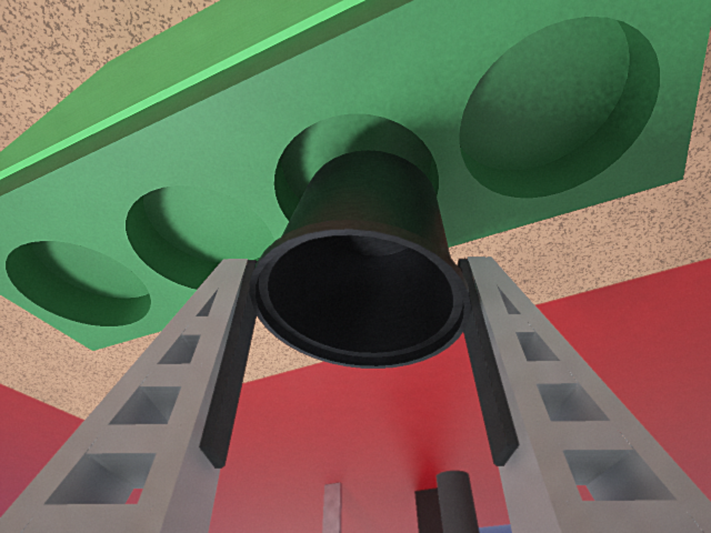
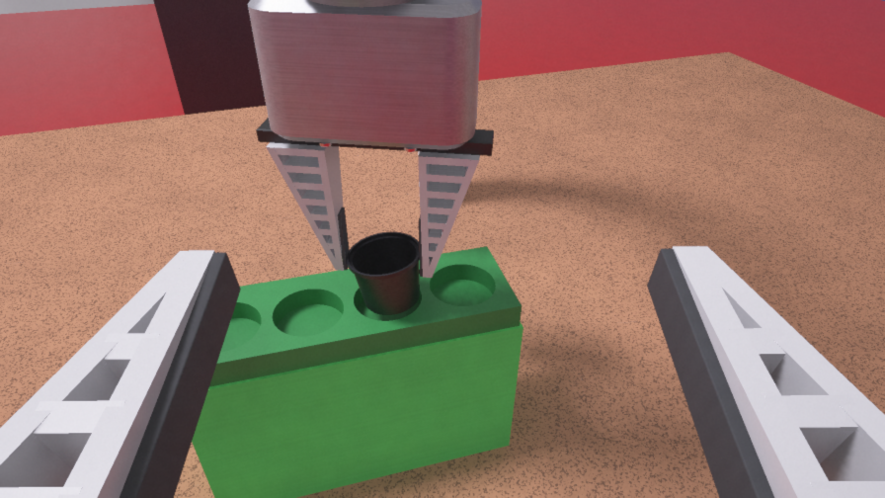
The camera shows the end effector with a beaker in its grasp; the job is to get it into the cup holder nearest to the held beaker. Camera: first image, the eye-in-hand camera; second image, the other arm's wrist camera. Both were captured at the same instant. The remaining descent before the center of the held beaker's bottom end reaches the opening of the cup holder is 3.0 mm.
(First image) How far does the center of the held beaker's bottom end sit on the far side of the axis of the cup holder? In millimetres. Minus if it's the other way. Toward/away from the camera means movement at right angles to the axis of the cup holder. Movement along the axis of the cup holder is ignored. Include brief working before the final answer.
The first image: leading end at [370, 209], cup holder at [356, 191]
The second image: leading end at [392, 296], cup holder at [387, 297]
Let g be the gap along the axis, d the offset away from the first image's camera, and s the offset to the right in the first image
s ≈ 2.9 mm
In the first image it looks 3.6 mm out along the axis: 0.58 g + 0.81 d - 0.02 s = 3.6
In the second image it looks 0.3 mm out along the axis: 0.76 g - 0.64 d - 0.14 s = 0.3
Solving: g = 3.0 mm, d = 2.4 mm
Answer: +2.4
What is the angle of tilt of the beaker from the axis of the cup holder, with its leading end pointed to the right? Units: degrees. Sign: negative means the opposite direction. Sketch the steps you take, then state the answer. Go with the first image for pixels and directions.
Leading end at [370, 209]
20 mm back along its center line: [361, 279]
If it were straight, that would be at [374, 279]
The difference has a component of 12.2 px to the left
At about 5.67 px/mm, that's 12.2 / 5.67 = 2.2 mm
Its back end leans asin(2.2 / 20) = 6° that way, so its leading end points to the right
Answer: +6
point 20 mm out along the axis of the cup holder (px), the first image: [357, 258]
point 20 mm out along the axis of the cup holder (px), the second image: [385, 266]
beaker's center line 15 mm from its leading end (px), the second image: [387, 273]
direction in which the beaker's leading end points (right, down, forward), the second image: [0.10, 0.81, 0.57]
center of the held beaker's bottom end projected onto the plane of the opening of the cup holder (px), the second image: [392, 300]
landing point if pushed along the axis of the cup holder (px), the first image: [370, 200]
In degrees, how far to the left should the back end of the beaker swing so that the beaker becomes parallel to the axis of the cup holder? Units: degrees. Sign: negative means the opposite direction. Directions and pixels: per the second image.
-6
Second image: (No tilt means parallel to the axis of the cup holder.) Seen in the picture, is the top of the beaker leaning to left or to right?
left
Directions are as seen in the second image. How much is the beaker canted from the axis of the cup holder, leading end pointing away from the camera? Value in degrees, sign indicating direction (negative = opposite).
-1
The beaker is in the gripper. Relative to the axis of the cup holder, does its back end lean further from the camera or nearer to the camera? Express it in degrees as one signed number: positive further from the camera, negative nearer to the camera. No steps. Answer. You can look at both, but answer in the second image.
+1
